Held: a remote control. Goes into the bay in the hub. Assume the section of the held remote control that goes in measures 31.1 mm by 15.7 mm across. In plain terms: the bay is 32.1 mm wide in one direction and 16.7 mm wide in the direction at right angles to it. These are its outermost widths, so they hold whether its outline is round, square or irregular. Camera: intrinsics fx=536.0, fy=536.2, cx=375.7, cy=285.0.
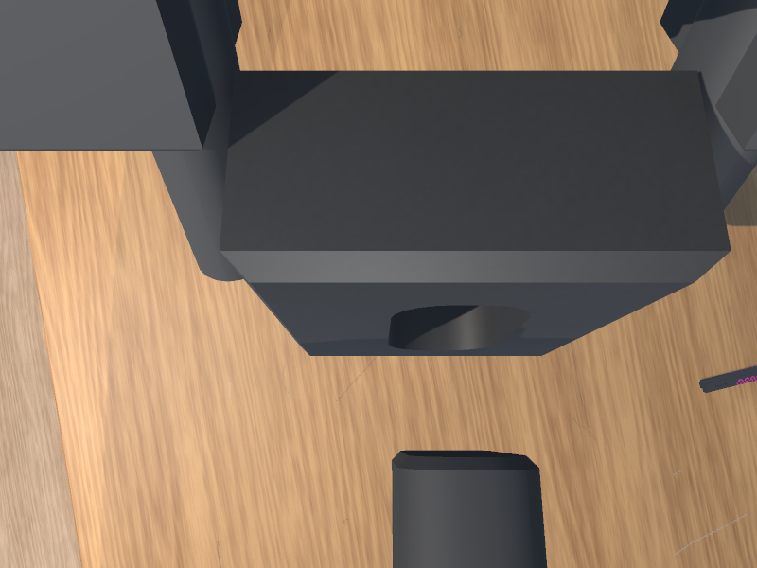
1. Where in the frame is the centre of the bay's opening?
(450, 332)
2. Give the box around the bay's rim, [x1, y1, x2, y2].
[388, 305, 531, 350]
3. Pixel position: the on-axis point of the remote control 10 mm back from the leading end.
(457, 537)
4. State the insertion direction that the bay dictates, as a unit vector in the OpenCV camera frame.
[0.00, -0.96, 0.27]
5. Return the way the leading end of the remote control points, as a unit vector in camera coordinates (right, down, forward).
[0.00, -0.96, 0.27]
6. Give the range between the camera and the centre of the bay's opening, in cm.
7.4 cm
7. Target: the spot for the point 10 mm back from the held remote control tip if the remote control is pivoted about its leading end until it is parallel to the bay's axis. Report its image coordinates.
(457, 537)
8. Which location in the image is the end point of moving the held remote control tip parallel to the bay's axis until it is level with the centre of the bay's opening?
(450, 332)
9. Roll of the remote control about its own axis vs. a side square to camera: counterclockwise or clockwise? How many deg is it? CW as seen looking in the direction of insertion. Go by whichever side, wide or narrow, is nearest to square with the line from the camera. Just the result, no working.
8 degrees clockwise
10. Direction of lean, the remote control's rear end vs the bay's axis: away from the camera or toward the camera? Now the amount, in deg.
0 degrees
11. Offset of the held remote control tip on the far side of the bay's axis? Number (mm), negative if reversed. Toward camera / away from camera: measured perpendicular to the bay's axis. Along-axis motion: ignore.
0
